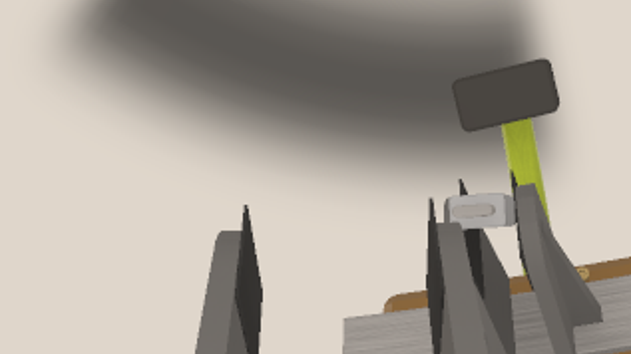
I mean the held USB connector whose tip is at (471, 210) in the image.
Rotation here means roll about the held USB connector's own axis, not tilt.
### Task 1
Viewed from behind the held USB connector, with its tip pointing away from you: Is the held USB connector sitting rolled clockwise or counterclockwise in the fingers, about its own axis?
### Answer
Counterclockwise

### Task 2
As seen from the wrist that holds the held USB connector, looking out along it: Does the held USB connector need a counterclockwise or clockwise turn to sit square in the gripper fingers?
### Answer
Clockwise

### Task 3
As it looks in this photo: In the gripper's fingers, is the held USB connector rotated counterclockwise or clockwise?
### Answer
Clockwise
